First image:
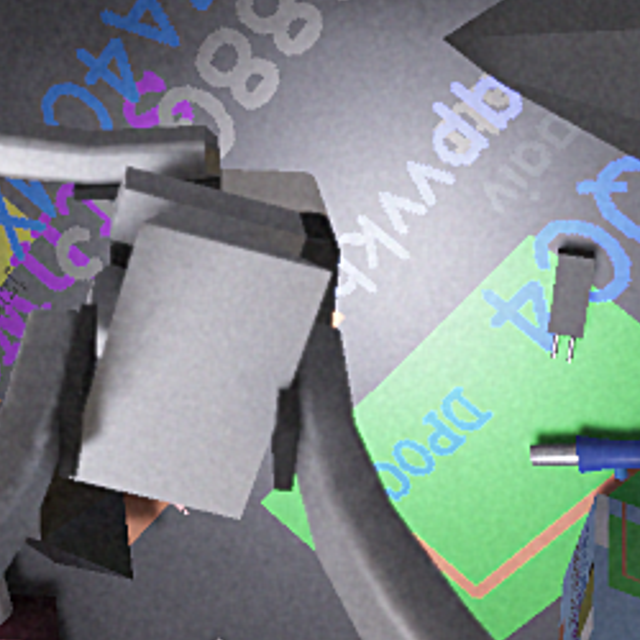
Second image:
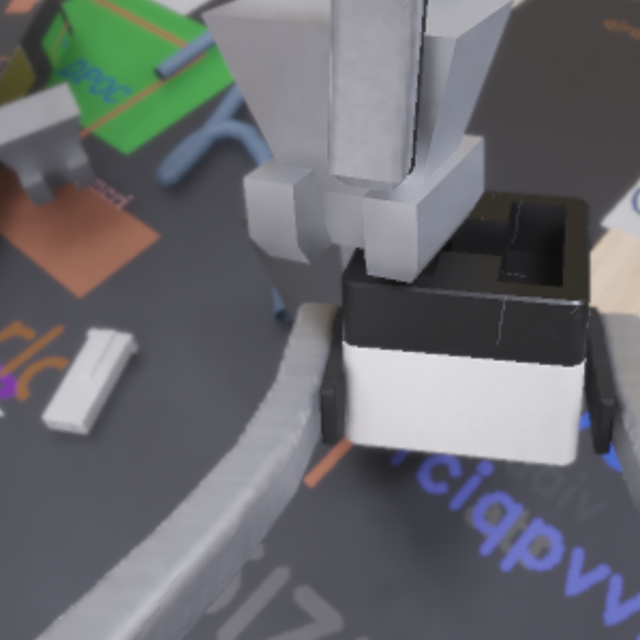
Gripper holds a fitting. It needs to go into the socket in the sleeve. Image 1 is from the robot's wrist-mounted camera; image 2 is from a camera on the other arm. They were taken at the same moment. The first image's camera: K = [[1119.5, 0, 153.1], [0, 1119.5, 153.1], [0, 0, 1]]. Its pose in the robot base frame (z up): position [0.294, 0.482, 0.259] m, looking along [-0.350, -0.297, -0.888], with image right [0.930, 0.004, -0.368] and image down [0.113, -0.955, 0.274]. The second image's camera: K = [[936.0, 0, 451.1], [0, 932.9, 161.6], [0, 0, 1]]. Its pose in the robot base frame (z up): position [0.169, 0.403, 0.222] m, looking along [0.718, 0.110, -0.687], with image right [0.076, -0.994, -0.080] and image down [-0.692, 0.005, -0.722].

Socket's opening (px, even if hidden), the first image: (220, 338)
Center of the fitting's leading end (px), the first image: (187, 256)
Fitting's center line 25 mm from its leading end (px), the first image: (192, 354)
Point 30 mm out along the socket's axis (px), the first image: (234, 479)
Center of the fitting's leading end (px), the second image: (373, 234)
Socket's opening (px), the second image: (475, 235)
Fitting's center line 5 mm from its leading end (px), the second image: (371, 199)
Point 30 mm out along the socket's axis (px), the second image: (483, 13)
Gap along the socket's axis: 2 mm
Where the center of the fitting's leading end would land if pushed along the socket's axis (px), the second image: (373, 245)
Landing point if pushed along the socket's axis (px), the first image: (187, 251)

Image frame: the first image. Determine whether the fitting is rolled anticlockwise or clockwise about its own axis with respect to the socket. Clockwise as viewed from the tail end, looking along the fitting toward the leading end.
Clockwise

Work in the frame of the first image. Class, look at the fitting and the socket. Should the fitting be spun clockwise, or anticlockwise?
anticlockwise

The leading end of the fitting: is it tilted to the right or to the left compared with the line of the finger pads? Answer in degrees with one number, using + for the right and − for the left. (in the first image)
-3

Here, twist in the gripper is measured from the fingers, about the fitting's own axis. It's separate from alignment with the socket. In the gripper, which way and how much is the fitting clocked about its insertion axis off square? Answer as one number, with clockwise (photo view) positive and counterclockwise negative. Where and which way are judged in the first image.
14°

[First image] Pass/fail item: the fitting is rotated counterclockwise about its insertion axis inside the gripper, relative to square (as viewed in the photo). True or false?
False

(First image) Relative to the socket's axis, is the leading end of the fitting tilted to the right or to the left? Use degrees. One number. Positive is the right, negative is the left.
0

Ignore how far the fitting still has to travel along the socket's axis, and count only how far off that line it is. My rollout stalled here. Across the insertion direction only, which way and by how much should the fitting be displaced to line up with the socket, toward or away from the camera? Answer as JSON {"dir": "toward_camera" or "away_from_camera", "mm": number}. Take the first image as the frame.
{"dir": "away_from_camera", "mm": 13}

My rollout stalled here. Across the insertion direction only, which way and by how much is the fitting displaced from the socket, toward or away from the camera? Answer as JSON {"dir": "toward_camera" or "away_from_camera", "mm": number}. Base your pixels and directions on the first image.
{"dir": "toward_camera", "mm": 13}

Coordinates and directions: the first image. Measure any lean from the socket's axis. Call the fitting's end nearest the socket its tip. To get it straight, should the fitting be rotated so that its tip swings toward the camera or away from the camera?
Toward the camera
